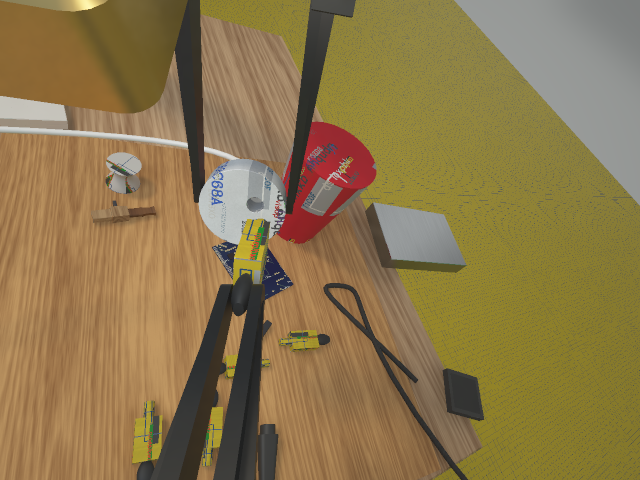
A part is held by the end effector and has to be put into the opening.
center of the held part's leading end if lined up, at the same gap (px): x=249, y=226
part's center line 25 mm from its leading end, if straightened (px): x=254, y=254

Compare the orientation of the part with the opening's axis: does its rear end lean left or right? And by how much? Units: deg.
1.3 deg left
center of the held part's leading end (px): x=261, y=225

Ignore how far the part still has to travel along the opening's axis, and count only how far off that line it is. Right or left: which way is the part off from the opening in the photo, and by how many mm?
Right, 5.5 mm

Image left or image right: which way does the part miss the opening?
Image right

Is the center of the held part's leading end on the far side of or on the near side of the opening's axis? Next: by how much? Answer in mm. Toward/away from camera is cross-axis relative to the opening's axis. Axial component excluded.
2.4 mm to the near side

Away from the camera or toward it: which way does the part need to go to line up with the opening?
away
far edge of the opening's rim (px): x=253, y=212
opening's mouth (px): x=255, y=205
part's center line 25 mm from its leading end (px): x=253, y=253
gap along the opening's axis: 23.6 mm
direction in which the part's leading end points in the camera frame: [-0.01, -0.52, 0.86]
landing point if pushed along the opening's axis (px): x=265, y=203
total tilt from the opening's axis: 1.3 deg
